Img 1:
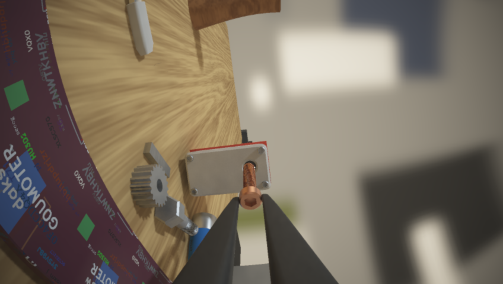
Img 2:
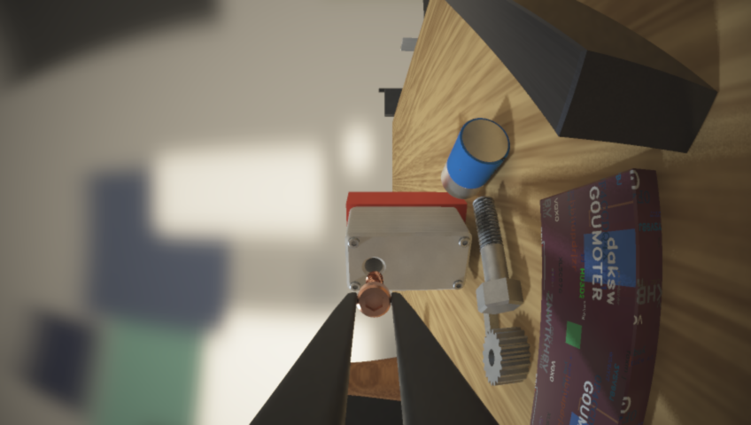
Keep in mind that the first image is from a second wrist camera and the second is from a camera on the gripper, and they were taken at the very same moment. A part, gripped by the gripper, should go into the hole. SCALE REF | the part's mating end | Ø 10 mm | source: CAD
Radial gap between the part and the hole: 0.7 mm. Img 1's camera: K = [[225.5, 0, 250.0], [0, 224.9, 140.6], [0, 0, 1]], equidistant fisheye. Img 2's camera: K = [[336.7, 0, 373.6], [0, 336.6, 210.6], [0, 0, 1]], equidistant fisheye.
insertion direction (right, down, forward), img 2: [0.00, -0.38, 0.92]
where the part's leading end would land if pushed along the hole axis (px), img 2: (374, 268)
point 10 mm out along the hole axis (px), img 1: (249, 168)
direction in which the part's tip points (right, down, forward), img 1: [-0.03, -0.36, 0.93]
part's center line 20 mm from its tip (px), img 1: (249, 180)
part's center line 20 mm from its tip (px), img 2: (374, 287)
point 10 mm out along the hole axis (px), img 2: (373, 276)
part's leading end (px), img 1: (248, 167)
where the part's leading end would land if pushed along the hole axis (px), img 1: (249, 166)
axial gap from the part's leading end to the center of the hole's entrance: 12.0 mm
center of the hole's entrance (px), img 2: (373, 267)
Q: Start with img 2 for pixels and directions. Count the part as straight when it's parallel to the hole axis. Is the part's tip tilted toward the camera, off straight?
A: No.
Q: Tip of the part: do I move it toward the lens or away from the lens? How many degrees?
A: Toward the lens, 22°
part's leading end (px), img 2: (374, 278)
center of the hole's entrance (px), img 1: (250, 167)
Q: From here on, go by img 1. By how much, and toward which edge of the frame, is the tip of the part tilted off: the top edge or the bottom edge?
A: 21° toward the top edge
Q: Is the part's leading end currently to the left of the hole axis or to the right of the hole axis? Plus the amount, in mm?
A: left, 0.6 mm
